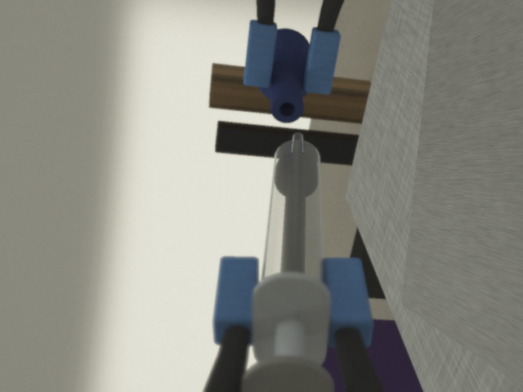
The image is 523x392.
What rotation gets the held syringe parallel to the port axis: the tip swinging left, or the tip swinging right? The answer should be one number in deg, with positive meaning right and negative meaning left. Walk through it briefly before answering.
Tip at [298, 136]
50 mm back along its center line: [294, 231]
If it were straight, that would be at [306, 242]
The difference has a component of 11.8 px left
At about 4.06 px/mm, that's 11.8 / 4.06 = 2.9 mm
Its rear end leans asin(2.9 / 50) = 3° that way, so its tip points right
Answer: -3

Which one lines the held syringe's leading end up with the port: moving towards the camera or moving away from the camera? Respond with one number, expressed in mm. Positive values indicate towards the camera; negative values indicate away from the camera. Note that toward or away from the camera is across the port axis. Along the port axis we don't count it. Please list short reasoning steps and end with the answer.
Tip at [298, 136], port at [287, 109]
Gap along the axis ≈ 5.4 mm
Pushed straight in, it lands at [297, 128]
Its miss has a component of 19.1 px away from the camera
Scale that way ≈ 2.71 px/mm
Offset = 19.1 / 2.71 = 7.0 mm
Answer: +7.0

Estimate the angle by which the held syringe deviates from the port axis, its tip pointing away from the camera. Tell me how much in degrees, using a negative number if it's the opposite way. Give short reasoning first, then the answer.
Tip at [298, 136]
50 mm back along its center line: [294, 231]
If it were straight, that would be at [306, 242]
The difference has a component of 11.1 px towards the camera
At about 3.03 px/mm, that's 11.1 / 3.03 = 3.7 mm
Its rear end leans asin(3.7 / 50) = 4° that way, so its tip points away from the camera
Answer: +4
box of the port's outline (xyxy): [279, 102, 295, 116]
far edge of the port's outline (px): [287, 116]
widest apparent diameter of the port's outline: 16 px
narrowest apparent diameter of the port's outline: 14 px
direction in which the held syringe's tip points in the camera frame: [0.07, -0.55, 0.83]
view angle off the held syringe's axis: 28°
